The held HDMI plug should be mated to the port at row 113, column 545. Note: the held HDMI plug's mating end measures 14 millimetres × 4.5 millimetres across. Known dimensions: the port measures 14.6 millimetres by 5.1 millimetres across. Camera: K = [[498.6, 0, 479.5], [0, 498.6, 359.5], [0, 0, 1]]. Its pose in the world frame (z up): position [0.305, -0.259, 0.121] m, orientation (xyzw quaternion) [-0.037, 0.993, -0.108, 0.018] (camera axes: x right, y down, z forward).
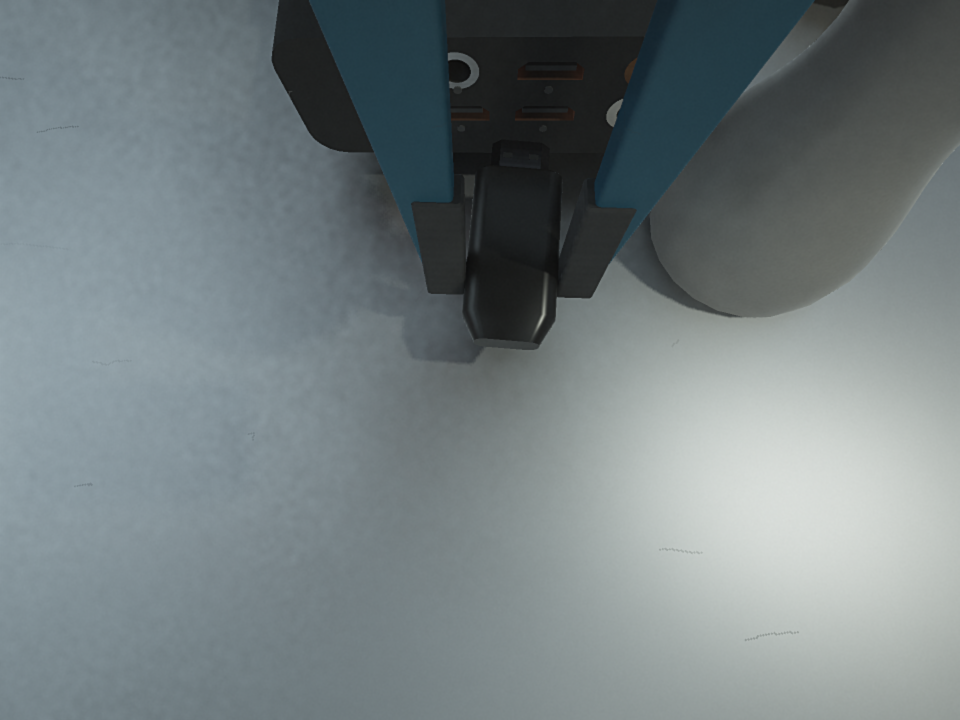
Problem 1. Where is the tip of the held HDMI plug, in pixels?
(521, 146)
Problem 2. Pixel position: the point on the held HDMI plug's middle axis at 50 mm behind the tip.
(506, 343)
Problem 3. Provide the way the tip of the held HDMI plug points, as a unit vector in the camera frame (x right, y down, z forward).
[0.08, -0.97, 0.22]
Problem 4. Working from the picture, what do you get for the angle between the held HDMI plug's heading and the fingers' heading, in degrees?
96 degrees
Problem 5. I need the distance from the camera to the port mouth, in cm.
13.8 cm
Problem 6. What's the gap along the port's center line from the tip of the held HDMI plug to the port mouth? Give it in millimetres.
8.6 mm
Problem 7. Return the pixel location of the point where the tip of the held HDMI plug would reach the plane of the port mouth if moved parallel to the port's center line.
(521, 115)
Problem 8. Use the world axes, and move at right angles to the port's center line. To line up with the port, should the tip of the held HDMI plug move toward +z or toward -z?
+z
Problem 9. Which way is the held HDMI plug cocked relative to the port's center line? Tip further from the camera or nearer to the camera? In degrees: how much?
further, 1 degree
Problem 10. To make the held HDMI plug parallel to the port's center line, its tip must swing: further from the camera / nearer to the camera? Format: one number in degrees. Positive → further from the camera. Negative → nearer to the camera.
-1
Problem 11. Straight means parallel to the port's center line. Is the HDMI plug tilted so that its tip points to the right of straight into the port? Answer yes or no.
yes
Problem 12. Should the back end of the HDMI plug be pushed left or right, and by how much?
Right, 3°
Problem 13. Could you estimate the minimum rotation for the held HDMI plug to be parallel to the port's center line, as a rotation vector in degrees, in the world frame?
[0, 0, 3]
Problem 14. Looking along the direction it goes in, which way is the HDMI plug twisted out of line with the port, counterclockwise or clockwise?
It's twisted 2° clockwise out of line.
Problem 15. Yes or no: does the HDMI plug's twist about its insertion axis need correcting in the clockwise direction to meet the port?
No
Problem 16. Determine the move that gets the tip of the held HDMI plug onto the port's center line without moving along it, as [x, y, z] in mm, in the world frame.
[-5.8, -0.3, 0.9]
